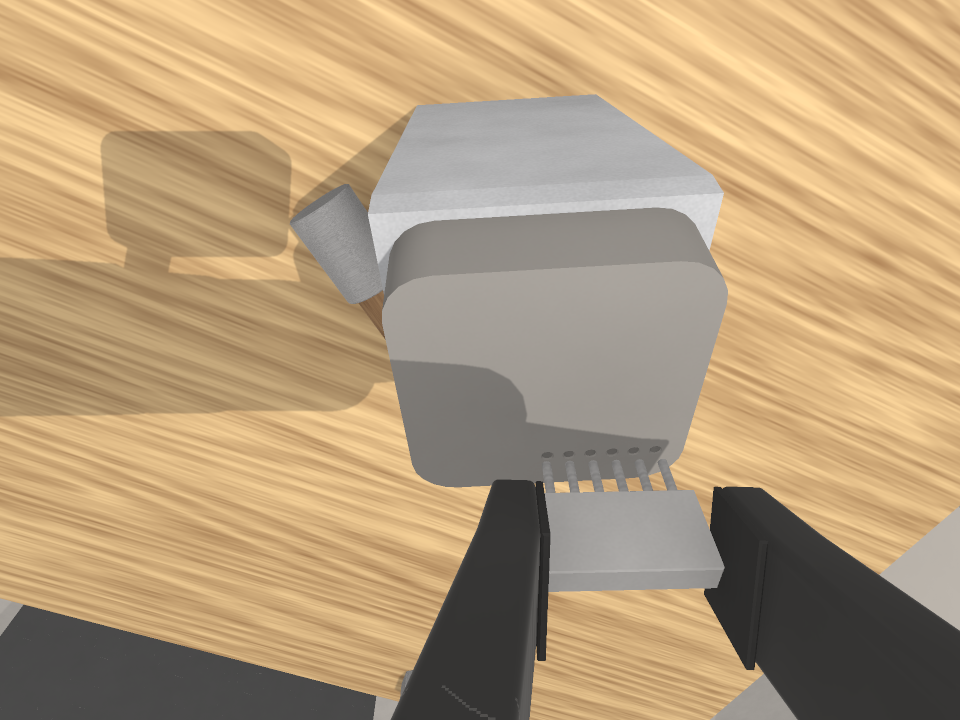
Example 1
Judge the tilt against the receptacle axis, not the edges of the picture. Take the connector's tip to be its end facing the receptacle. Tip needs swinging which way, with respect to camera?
Toward the camera.

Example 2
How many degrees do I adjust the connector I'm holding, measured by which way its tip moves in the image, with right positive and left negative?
2°

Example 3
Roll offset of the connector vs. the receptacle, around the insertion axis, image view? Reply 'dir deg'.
cw 2

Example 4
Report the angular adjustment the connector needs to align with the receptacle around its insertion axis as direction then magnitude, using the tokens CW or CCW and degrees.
CCW 2

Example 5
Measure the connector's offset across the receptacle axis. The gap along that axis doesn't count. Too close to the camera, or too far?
Too close.
